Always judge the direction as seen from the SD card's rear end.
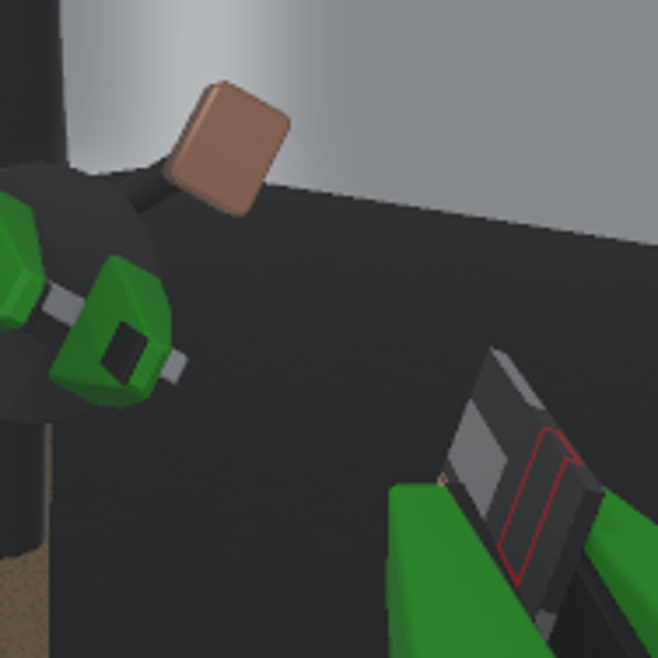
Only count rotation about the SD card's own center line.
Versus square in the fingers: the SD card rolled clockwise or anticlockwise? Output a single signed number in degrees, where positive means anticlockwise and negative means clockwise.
-20
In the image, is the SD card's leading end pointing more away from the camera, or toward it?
away
